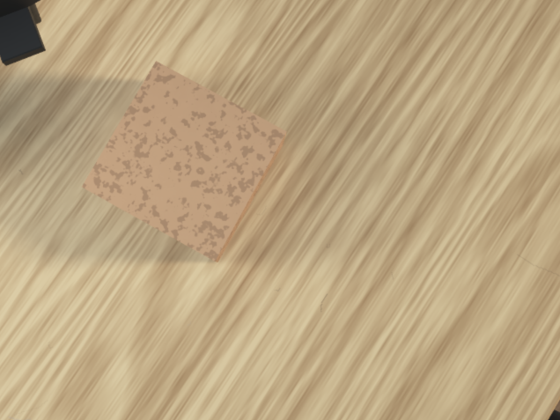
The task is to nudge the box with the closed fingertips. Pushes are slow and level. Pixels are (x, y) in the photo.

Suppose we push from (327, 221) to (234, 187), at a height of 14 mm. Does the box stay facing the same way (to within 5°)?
Yes.
